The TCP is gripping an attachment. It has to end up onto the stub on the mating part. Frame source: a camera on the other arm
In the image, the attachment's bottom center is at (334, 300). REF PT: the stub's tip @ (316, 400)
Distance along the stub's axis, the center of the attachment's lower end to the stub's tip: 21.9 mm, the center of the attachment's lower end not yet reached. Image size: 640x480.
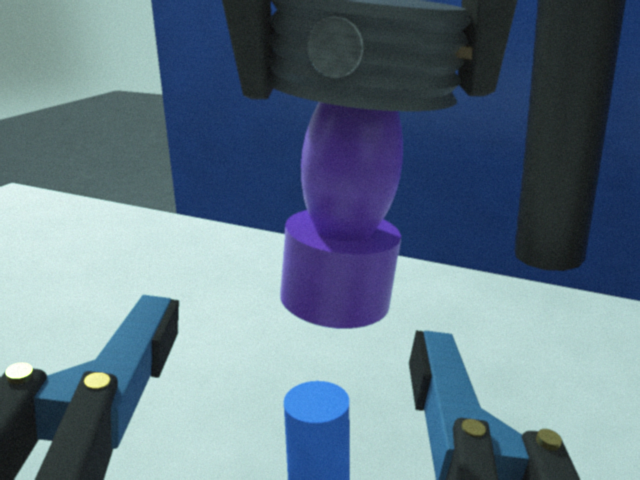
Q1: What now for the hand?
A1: Swing the attachment's upper end 6.9 deg left, pivoting on its bottom. Shift the attachment 3.9 mm left and 1.9 mm towards the camera. Then guide it straight on.
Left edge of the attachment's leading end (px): (279, 295)
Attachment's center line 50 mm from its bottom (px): (368, 26)
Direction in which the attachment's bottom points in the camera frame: [-0.10, 0.91, 0.40]
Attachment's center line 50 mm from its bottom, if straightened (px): (330, 24)
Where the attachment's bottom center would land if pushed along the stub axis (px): (335, 394)
